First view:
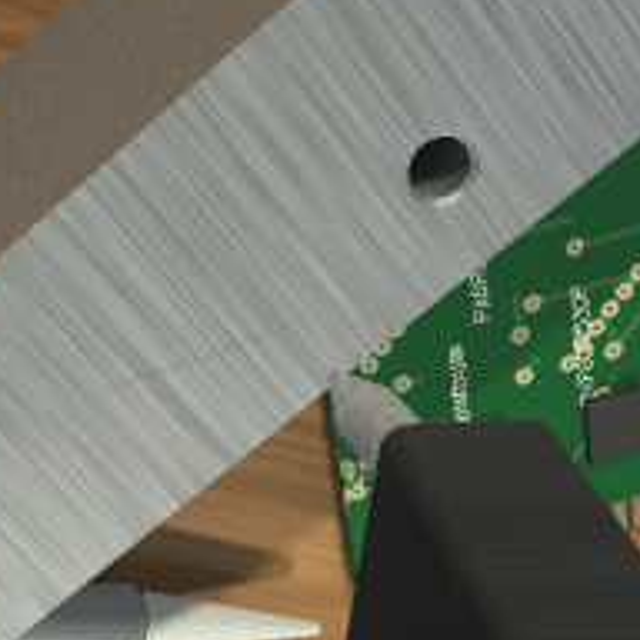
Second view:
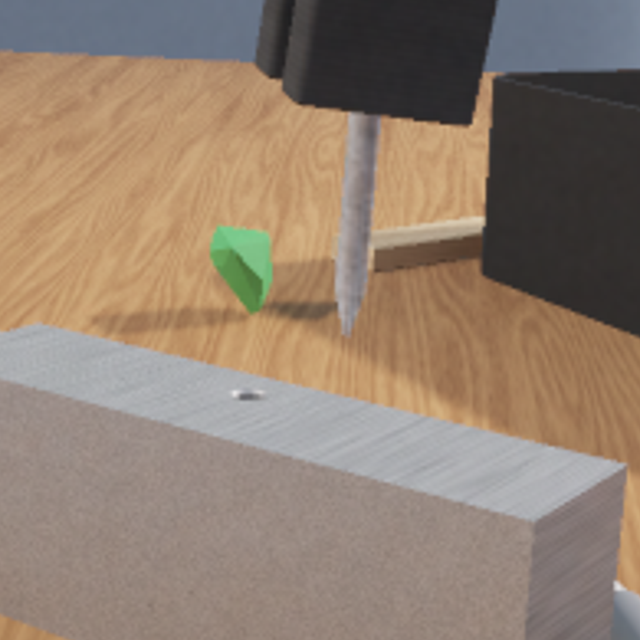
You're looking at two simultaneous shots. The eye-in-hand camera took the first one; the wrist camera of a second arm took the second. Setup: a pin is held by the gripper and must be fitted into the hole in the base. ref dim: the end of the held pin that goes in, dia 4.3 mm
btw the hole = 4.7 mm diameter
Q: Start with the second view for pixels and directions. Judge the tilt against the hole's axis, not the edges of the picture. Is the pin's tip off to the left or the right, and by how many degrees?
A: The left, 3°
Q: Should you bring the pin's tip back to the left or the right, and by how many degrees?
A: The right, 3°
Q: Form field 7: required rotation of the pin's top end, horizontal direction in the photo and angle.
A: Left, 3°
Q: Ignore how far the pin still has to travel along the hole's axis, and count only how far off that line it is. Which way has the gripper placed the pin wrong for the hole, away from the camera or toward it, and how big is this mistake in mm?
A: Toward the camera, 8 mm.
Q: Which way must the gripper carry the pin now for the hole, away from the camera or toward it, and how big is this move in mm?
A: Away from the camera, 8 mm.
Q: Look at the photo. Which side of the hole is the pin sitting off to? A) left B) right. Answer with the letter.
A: B
